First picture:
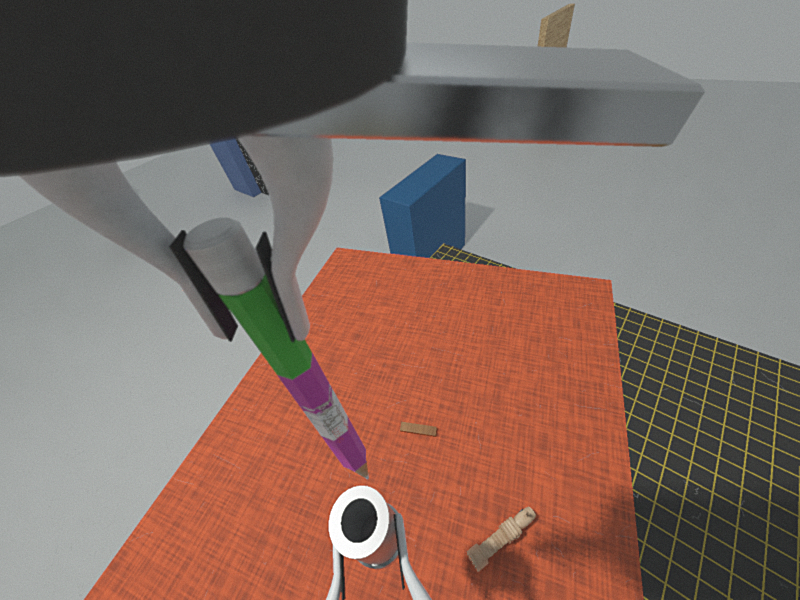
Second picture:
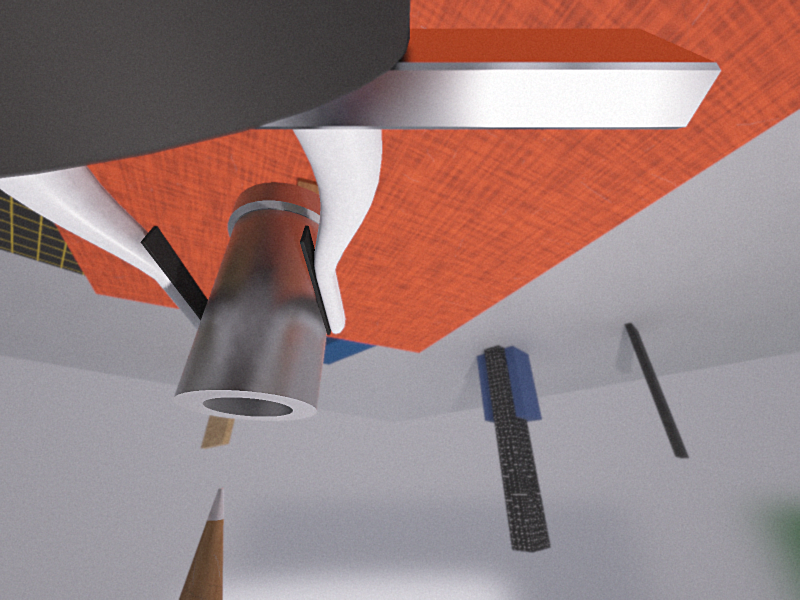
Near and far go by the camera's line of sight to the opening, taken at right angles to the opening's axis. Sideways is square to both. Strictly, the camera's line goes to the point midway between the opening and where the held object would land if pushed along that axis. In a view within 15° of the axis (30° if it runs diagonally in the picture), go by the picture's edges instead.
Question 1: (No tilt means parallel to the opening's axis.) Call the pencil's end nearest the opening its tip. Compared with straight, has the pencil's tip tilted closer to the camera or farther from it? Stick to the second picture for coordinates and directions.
Closer to the camera.

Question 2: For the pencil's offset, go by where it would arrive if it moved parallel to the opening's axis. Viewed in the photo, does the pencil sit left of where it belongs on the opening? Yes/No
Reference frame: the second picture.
Yes

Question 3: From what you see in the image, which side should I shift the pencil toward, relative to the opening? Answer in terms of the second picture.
The right

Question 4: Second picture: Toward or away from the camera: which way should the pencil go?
Toward the camera

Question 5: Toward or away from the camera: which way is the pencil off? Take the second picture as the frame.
Away from the camera

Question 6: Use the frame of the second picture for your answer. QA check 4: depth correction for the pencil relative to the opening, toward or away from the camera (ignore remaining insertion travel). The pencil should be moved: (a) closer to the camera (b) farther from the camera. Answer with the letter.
a

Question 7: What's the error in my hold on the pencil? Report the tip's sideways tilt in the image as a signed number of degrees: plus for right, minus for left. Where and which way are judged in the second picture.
-3°

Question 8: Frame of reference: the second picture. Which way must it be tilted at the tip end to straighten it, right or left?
right

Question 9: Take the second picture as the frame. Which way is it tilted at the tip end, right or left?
left
